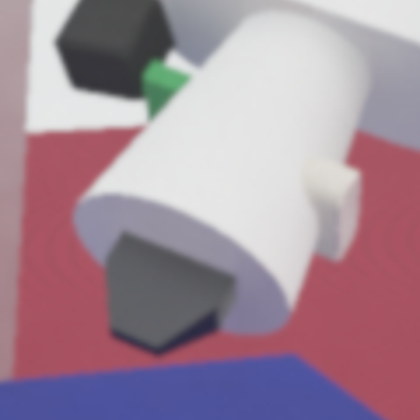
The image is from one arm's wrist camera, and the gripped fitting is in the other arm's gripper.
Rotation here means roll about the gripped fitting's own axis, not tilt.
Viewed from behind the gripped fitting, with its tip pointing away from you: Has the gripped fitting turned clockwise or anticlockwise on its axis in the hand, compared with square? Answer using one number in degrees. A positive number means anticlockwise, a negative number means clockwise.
+12
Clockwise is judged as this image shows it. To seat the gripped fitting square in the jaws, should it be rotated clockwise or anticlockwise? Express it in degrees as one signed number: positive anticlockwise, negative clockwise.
+12
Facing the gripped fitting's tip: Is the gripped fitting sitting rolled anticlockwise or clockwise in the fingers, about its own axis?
clockwise
